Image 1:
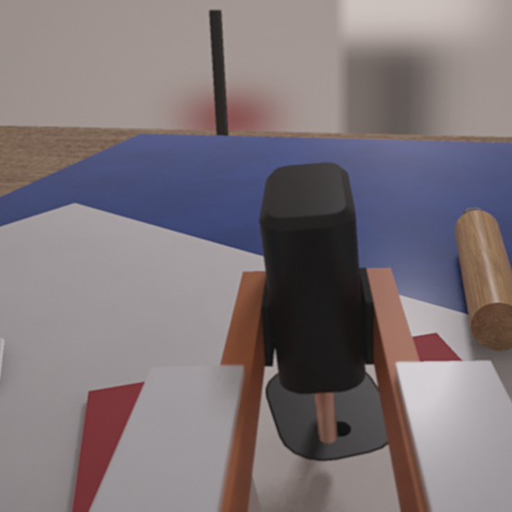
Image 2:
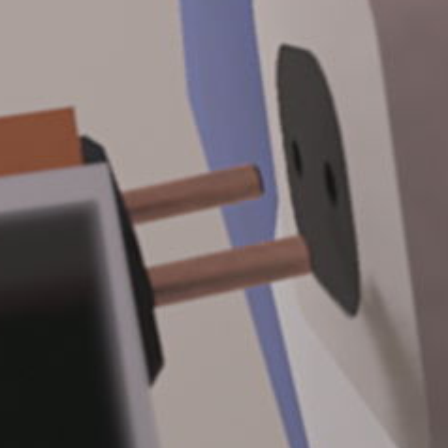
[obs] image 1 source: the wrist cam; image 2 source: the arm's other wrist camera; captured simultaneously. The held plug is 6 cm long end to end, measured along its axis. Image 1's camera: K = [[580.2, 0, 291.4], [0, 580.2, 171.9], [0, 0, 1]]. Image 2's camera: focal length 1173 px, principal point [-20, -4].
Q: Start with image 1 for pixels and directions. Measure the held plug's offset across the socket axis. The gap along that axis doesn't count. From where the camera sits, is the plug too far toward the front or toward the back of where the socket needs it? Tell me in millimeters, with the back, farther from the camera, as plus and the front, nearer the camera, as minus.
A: -8 mm
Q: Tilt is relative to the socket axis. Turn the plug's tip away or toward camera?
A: toward
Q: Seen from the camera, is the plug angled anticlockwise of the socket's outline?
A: No
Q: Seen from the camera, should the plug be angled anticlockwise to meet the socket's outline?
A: Yes
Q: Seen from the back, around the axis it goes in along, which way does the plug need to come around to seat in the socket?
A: Counterclockwise
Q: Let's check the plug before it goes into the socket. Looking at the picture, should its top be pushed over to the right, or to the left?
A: Right
